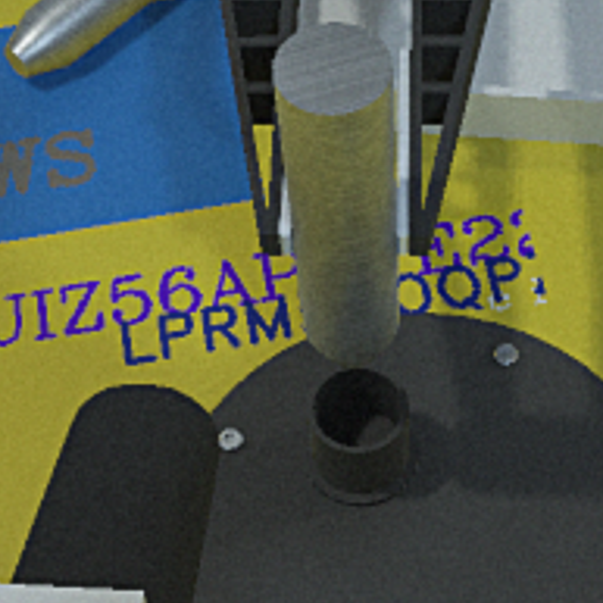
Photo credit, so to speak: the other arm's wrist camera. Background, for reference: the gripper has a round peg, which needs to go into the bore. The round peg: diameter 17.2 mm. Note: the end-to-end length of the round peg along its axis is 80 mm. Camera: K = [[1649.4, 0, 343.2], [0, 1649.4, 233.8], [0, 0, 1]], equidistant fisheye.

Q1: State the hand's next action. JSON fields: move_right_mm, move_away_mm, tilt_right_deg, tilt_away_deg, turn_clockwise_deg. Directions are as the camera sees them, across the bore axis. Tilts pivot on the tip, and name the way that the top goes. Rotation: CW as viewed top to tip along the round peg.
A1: {"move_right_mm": 0.0, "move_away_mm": 0.0, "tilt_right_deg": 0, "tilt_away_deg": 0, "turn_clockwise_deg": 0}
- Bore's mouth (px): x=357, y=407
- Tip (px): x=353, y=347
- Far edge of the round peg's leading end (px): x=351, y=326
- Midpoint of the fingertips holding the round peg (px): x=344, y=245
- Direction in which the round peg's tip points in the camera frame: [0.04, 0.56, 0.83]
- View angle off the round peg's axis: 29.9°
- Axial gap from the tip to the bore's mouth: 23 mm
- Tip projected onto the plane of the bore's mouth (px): x=357, y=407
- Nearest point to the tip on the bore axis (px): x=353, y=347
